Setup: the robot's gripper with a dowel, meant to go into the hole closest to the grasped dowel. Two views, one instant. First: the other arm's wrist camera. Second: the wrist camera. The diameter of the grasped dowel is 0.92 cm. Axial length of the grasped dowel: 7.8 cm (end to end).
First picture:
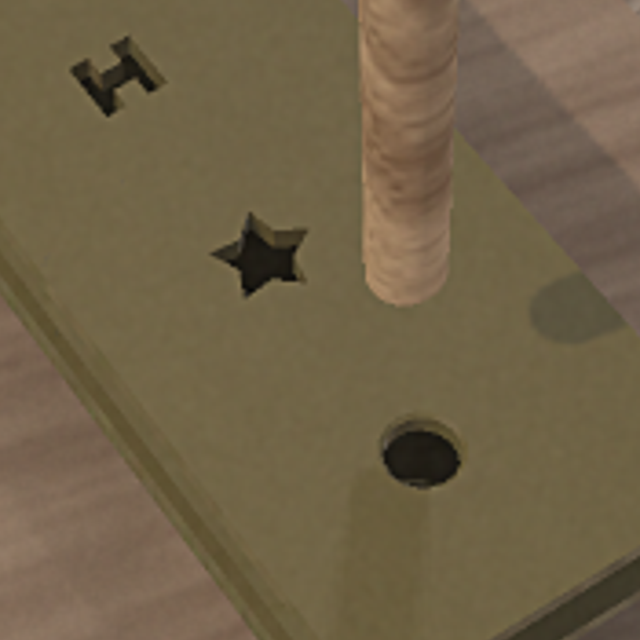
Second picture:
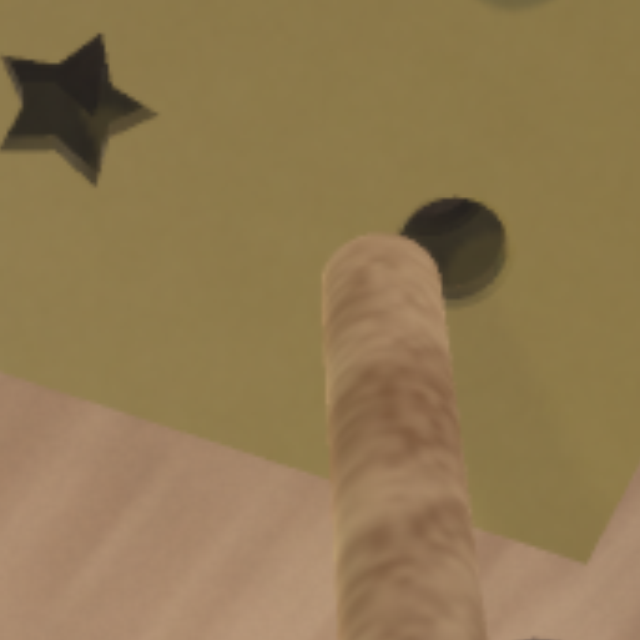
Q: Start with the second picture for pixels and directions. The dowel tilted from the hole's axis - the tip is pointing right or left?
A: right
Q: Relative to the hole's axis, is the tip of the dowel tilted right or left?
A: right
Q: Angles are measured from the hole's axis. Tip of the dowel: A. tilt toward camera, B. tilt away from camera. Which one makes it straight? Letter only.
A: B
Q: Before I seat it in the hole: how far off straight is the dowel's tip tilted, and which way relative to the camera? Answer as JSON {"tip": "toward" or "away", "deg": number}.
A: {"tip": "toward", "deg": 2}
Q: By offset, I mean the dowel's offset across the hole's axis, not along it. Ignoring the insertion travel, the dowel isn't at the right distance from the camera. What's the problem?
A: It's too close to the camera.
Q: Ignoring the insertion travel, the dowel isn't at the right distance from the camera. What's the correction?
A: Move it farther from the camera.
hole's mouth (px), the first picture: x=423, y=450
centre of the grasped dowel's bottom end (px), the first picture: x=406, y=270
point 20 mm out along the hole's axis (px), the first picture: x=439, y=355
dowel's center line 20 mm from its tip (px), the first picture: x=407, y=152
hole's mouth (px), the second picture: x=453, y=251
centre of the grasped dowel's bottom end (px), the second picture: x=380, y=287
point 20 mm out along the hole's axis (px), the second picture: x=486, y=353
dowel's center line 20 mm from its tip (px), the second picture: x=392, y=417
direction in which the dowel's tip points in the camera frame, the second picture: [-0.14, -0.55, 0.82]
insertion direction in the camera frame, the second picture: [-0.20, -0.51, 0.84]
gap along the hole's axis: 21.4 mm
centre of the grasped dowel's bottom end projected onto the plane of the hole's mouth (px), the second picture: x=354, y=181
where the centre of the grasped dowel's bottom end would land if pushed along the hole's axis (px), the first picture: x=391, y=377
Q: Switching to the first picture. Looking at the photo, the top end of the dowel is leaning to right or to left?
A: left
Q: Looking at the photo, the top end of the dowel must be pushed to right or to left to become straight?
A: right
